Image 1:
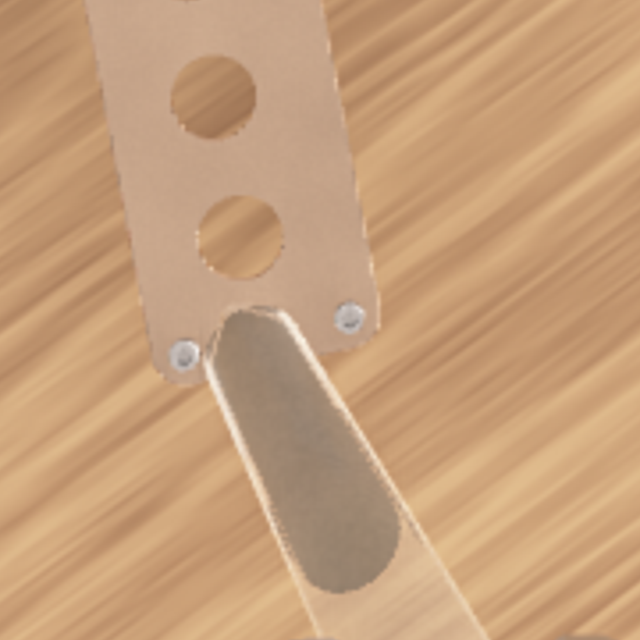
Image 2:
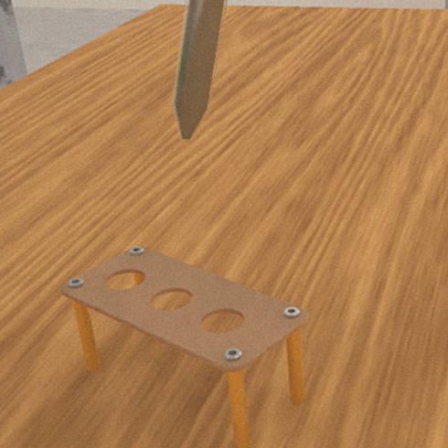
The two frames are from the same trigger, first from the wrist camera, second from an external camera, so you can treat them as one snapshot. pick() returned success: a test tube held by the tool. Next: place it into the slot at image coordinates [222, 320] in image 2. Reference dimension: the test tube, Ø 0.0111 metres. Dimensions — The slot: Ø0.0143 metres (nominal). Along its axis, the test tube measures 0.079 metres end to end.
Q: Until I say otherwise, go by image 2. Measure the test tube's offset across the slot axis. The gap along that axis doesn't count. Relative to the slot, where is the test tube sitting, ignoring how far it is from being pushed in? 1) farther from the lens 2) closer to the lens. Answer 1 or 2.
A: 1

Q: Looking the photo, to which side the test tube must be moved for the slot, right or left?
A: Right

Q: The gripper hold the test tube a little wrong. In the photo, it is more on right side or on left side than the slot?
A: Left side

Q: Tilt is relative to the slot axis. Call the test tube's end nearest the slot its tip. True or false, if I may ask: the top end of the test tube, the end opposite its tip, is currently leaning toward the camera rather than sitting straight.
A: False

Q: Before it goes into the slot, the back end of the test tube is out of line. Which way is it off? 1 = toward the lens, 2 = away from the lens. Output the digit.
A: 2

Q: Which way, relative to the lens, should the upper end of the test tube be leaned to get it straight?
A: Toward the lens

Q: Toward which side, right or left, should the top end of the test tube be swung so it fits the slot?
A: left

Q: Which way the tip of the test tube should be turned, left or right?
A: It should be turned to the right.
